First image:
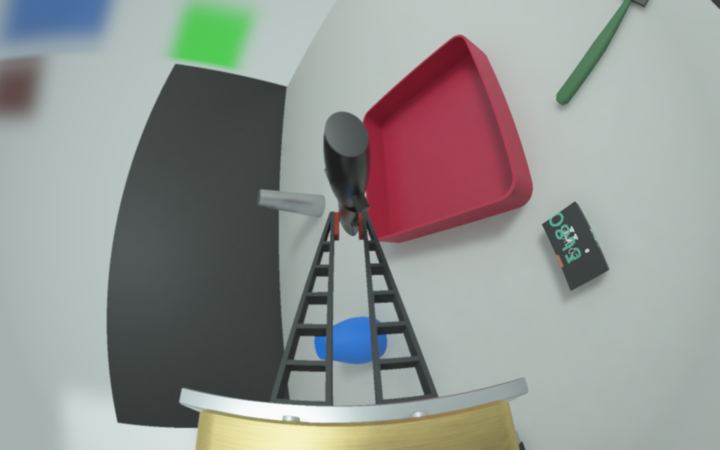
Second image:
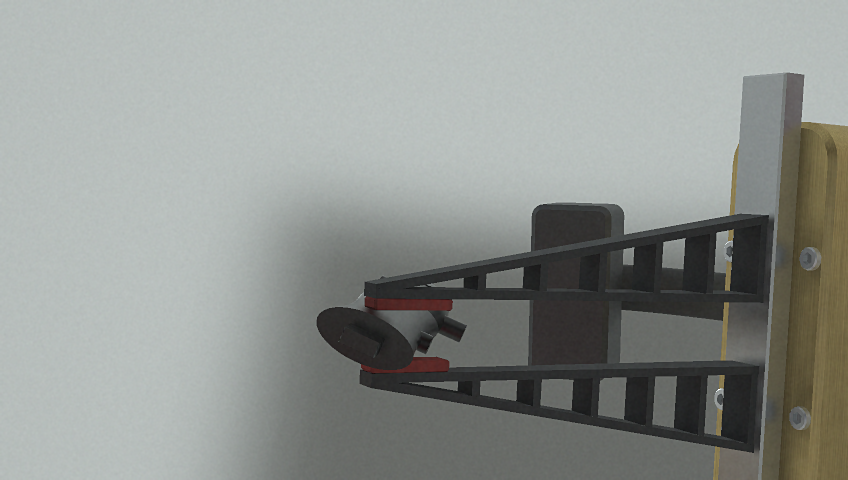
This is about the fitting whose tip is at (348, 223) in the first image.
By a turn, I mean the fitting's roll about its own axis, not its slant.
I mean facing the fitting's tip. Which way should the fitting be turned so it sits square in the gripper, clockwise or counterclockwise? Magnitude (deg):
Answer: counterclockwise, 20.9°
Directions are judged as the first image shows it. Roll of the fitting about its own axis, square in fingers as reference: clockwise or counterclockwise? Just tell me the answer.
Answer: counterclockwise
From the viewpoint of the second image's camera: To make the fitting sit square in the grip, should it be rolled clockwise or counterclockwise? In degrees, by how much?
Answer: counterclockwise, 20.9°
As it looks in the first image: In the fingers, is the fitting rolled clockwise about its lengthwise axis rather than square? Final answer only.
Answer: no
